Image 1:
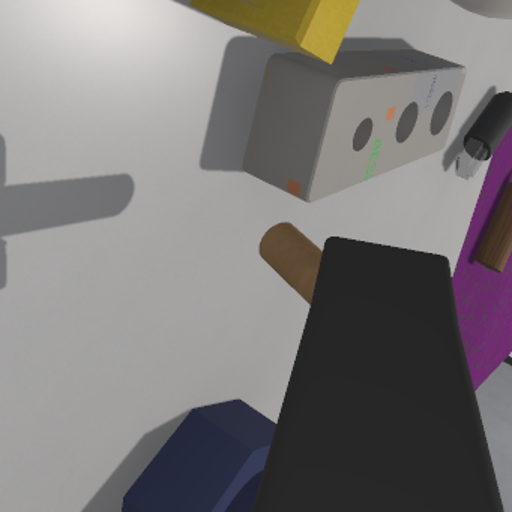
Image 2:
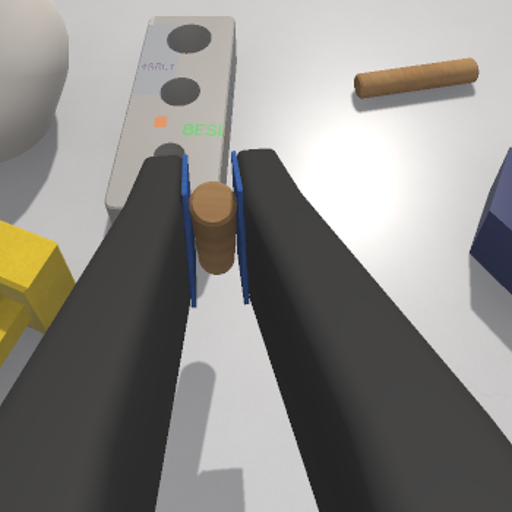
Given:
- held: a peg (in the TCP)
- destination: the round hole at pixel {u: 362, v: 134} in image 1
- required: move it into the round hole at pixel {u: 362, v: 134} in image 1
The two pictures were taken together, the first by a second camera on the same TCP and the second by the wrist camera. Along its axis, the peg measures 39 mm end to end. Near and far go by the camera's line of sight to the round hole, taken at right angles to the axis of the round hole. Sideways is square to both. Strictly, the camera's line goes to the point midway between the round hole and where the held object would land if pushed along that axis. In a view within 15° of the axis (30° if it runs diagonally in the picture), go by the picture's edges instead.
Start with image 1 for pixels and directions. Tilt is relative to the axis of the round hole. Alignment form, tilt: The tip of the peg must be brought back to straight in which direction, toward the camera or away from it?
The tip must be brought back 13° toward the camera.
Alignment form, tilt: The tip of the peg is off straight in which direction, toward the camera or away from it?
The tip is off straight by 13° away from the camera.
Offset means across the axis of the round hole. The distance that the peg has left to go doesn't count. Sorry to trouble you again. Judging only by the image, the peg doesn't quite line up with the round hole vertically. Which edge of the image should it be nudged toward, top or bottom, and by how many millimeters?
Top, 28 mm
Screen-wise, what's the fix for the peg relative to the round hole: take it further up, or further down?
Take it further up on the screen.
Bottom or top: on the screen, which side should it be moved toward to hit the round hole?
top
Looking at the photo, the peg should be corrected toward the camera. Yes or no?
No
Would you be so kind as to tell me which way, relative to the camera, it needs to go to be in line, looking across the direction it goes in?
Away from the camera
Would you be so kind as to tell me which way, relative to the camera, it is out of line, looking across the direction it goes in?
Toward the camera
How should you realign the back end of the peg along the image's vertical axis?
Tilt it up
